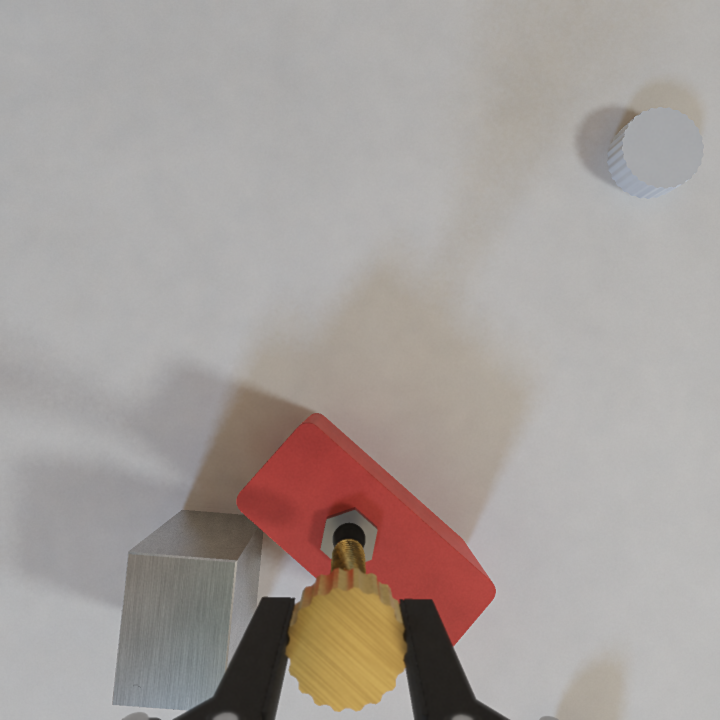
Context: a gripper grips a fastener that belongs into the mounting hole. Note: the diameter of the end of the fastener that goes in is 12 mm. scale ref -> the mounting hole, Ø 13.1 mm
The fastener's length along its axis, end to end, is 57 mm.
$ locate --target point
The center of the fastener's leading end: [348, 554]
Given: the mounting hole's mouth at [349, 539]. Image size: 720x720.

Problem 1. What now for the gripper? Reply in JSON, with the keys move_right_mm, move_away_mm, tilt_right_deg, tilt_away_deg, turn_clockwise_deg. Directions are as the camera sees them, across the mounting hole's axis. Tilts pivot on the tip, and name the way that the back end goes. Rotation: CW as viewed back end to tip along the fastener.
{"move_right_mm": 0.1, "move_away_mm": -0.3, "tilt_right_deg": 0, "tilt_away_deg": 0, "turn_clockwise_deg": 0}

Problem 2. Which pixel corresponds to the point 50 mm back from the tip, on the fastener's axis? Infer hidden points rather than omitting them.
[347, 633]

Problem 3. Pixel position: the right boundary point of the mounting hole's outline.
[365, 539]

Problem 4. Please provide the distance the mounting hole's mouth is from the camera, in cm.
19.1 cm

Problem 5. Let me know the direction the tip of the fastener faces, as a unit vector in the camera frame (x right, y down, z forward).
[-0.02, 0.04, 1.00]

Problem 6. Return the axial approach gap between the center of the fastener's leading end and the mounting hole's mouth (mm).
14.6 mm
